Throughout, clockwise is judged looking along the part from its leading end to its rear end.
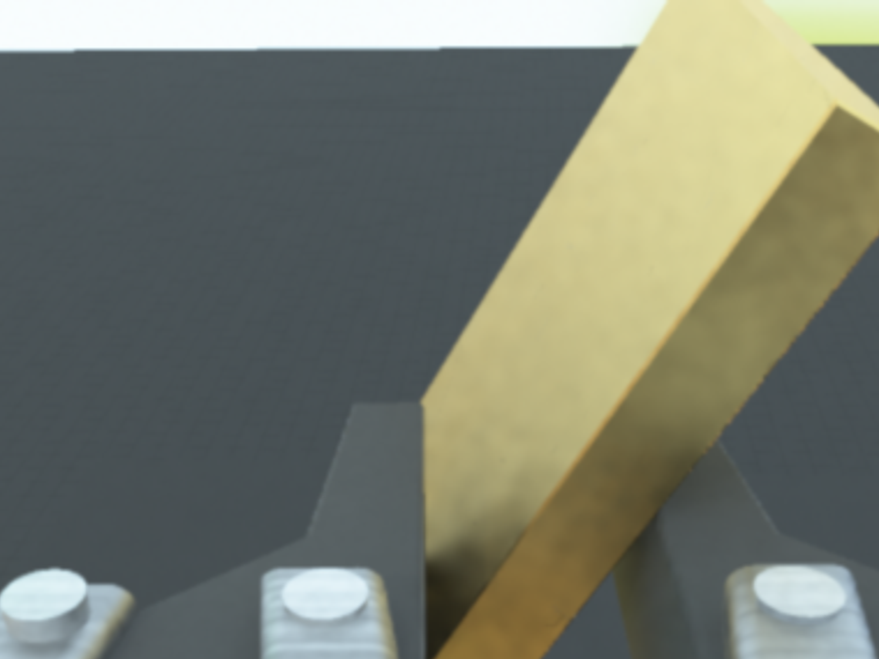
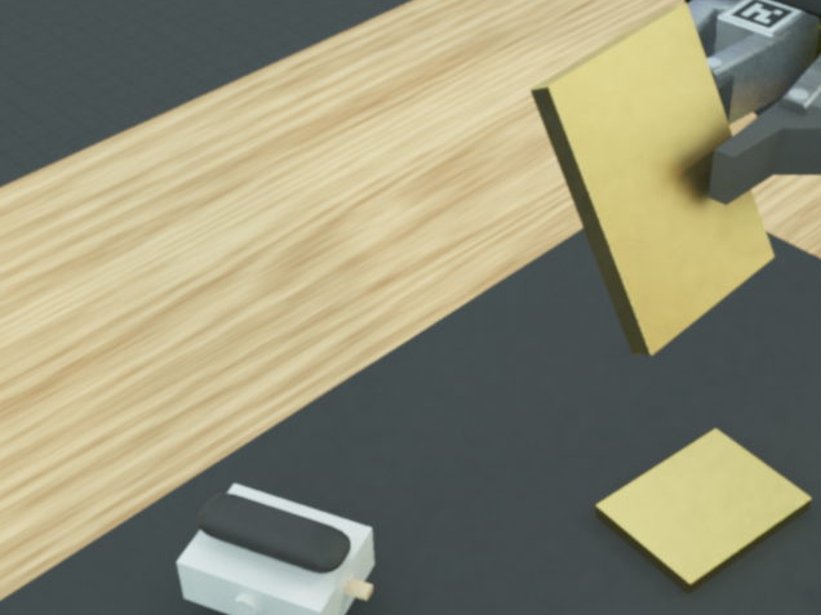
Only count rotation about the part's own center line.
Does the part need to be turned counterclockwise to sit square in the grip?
No

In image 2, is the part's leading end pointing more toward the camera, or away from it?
Toward
